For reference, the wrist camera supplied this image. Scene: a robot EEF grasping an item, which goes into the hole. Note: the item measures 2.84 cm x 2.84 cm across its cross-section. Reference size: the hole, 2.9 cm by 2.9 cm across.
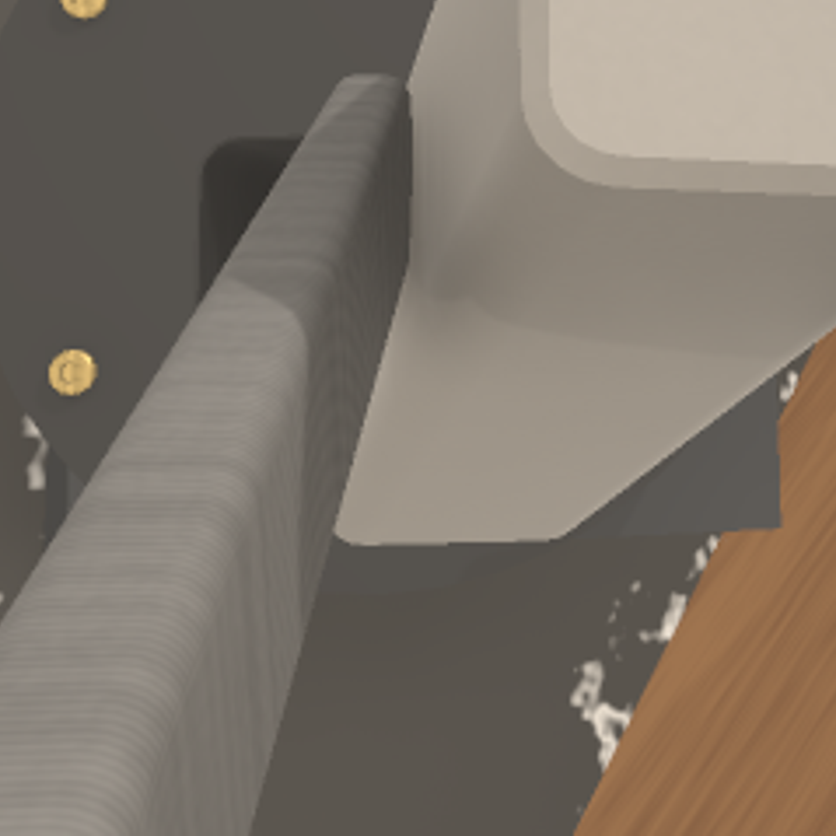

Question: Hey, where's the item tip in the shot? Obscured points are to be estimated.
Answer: [456, 411]
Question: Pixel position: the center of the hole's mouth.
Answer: [312, 248]
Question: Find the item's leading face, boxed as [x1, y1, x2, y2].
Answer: [330, 295, 573, 535]
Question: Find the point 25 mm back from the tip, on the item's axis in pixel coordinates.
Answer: [493, 358]
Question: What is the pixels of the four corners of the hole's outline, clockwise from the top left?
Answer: [200, 141], [424, 135], [424, 357], [196, 365]
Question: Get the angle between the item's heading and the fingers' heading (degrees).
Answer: 45
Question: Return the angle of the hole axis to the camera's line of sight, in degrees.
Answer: 10
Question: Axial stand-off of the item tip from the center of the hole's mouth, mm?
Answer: Hard to tell when looking along the axis: roughly 26 to 51 mm. A look from the side would settle it.
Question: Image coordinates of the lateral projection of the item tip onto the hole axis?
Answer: [253, 242]
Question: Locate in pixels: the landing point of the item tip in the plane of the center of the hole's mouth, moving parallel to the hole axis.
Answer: [484, 392]
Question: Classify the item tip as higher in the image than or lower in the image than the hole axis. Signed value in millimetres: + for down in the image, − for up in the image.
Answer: +18.6
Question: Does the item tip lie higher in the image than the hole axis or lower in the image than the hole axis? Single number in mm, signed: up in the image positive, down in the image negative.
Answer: -18.6
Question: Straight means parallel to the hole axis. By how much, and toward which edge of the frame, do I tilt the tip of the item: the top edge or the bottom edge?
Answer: 16° toward the top edge
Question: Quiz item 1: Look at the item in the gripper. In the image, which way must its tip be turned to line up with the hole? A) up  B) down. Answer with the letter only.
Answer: A
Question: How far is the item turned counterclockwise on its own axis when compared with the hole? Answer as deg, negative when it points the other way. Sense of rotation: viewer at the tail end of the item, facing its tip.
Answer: -1
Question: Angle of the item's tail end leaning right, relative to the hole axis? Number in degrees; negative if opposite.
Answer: +13
